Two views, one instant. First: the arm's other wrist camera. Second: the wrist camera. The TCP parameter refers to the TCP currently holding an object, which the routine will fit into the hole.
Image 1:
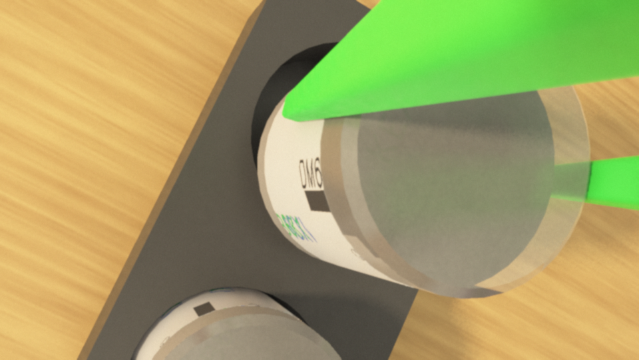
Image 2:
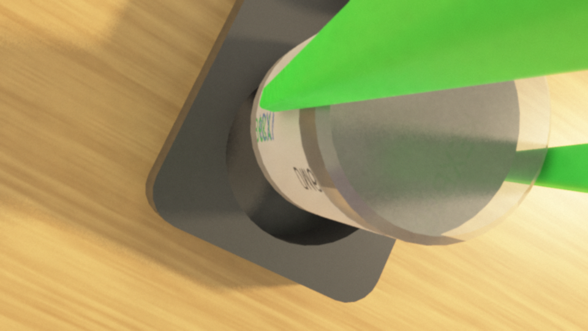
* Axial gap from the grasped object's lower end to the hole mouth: 11 mm
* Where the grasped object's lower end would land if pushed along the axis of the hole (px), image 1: [335, 167]
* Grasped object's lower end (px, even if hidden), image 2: [335, 127]
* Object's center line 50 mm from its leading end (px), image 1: [452, 157]
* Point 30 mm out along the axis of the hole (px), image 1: [390, 130]
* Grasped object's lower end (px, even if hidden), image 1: [349, 167]
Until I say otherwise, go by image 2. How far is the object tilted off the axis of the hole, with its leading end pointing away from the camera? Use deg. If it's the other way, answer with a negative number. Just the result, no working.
2
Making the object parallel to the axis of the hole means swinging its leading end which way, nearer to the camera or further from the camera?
Nearer
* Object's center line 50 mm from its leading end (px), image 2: [421, 117]
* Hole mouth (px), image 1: [345, 138]
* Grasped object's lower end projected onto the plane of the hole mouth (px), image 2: [322, 129]
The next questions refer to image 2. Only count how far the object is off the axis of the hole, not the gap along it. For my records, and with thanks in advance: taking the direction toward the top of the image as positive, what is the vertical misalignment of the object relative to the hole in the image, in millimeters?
+8 mm
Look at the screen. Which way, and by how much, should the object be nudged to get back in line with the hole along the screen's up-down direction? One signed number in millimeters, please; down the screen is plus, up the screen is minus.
+8 mm
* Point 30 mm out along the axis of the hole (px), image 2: [353, 155]
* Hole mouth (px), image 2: [313, 157]
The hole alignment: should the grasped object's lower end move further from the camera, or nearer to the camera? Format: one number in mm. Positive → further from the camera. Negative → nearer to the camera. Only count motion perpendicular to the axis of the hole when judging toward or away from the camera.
-4
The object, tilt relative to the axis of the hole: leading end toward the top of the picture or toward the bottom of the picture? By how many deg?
Up, 1°
